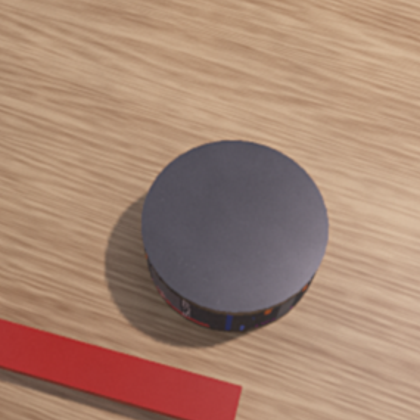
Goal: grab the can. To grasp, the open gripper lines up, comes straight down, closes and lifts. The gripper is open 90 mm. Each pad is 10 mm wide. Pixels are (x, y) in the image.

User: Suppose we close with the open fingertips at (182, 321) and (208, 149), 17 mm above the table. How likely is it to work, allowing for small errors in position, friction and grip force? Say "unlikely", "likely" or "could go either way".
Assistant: likely
